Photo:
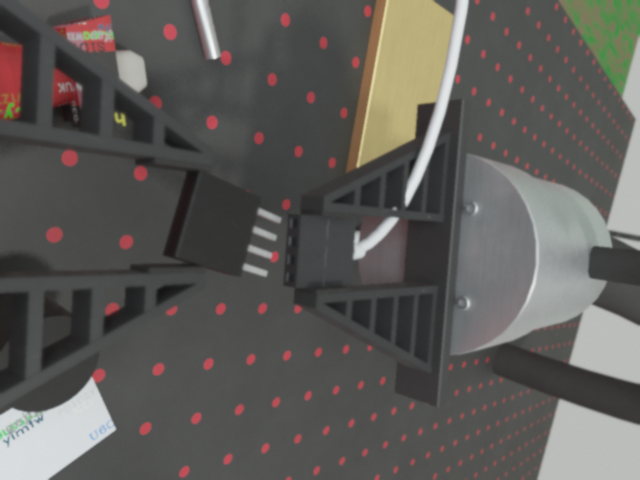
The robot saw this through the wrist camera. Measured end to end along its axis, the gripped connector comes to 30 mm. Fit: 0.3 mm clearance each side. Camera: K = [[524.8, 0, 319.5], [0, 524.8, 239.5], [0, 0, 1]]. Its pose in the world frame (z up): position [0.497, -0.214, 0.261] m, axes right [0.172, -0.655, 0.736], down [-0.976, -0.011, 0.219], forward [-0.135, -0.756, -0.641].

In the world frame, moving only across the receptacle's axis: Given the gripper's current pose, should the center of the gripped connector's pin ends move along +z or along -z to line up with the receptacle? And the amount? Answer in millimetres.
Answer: 2.7 mm +z

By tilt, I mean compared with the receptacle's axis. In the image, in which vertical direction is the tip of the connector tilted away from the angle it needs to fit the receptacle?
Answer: Down

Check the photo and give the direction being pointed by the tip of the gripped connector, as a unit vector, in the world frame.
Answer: [-0.26, -0.96, 0.07]

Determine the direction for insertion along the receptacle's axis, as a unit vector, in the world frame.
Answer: [0.00, -1.00, 0.05]

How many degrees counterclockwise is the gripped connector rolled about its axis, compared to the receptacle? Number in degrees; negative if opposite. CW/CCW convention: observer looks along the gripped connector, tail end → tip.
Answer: 1

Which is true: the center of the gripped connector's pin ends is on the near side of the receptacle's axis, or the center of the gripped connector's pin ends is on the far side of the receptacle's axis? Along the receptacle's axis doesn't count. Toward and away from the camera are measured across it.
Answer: far side

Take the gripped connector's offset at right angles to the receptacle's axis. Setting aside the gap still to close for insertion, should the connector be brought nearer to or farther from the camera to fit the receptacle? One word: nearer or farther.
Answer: nearer
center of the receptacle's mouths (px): (291, 250)
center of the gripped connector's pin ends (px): (272, 246)
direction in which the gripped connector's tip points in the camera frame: [0.64, 0.28, 0.72]
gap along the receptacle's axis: 5.1 mm
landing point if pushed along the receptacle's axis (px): (285, 247)
